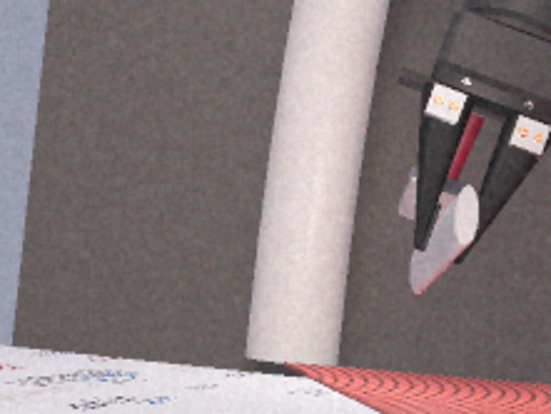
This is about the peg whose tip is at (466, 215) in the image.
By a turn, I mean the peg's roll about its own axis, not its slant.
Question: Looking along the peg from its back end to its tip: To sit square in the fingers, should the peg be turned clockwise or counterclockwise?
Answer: Counterclockwise
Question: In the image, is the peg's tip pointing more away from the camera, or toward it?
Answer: Toward
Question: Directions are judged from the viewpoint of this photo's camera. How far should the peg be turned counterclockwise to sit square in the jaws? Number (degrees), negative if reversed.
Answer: -15.1
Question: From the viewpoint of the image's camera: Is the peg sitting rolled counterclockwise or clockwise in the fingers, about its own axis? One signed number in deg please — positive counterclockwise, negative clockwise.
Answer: 15.1
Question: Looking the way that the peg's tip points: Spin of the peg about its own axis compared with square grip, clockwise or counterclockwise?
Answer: Clockwise
